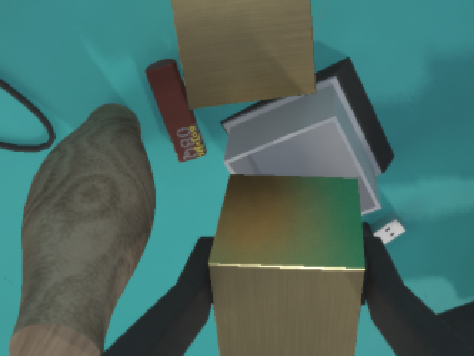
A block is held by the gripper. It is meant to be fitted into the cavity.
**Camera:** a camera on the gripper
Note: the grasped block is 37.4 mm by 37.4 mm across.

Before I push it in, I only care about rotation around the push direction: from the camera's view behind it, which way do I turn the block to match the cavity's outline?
Counterclockwise

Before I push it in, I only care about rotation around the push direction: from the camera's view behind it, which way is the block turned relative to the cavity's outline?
Clockwise

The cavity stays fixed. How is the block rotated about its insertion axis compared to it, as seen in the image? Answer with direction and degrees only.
clockwise 26 degrees

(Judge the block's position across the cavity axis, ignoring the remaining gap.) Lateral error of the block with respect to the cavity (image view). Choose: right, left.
Left

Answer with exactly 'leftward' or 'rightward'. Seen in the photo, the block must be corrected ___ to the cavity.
rightward

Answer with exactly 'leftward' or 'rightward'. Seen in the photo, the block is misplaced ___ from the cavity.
leftward

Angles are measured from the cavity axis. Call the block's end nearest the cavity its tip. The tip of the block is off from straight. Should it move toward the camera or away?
toward

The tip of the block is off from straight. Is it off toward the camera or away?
away

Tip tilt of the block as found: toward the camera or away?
As found, the tip is tilted 3° away from the camera.

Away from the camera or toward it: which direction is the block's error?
Toward the camera.

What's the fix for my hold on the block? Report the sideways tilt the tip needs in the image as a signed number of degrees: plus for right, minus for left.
-2°

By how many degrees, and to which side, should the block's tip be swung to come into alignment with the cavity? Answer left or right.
2 degrees, left
